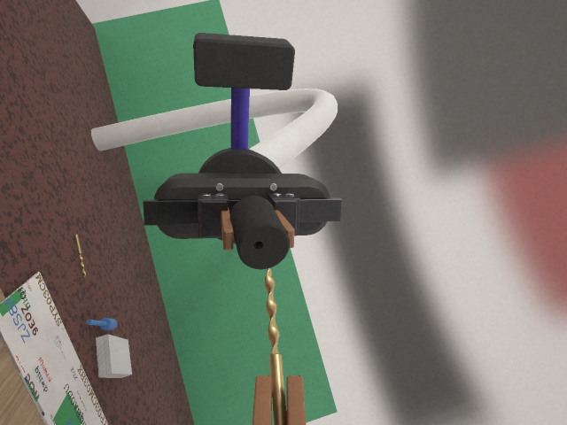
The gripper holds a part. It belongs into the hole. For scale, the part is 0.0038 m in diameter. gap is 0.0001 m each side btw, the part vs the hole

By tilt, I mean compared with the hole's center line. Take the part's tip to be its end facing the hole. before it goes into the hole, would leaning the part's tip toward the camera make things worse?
yes

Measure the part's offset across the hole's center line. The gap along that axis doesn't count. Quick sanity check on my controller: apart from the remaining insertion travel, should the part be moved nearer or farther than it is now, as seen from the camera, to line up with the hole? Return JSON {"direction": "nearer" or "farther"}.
{"direction": "farther"}

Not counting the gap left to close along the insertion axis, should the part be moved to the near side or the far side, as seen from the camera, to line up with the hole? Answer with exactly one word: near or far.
far

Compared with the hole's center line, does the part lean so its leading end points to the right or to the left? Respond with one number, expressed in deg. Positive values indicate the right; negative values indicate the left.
13

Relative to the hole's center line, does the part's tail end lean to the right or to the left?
left
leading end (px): (269, 271)
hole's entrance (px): (258, 245)
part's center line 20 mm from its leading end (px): (272, 321)
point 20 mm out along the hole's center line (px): (267, 270)
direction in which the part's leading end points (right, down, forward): [-0.09, -0.73, 0.67]
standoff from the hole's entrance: 26.9 mm
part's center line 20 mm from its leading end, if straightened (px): (281, 305)
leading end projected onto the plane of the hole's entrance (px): (256, 237)
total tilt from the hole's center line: 24°
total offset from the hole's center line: 4.3 mm
